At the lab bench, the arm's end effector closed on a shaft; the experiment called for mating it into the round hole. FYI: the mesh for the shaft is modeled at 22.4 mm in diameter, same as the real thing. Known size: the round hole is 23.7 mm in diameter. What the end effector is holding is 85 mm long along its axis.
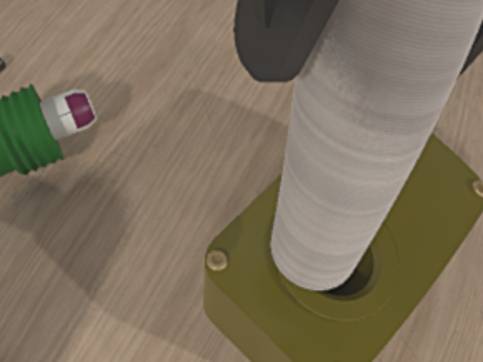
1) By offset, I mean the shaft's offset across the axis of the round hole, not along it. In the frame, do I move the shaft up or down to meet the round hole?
up

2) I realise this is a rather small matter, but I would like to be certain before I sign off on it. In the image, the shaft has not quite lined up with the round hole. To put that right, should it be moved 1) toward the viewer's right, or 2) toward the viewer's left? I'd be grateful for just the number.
1

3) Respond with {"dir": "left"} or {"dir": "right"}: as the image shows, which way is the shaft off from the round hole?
{"dir": "left"}

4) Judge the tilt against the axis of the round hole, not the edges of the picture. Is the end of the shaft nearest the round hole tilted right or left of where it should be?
right

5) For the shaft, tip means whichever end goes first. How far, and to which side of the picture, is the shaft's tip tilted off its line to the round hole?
3° to the right

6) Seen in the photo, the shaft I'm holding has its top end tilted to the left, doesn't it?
Yes

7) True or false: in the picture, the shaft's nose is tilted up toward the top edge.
False

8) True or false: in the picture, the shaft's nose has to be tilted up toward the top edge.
True
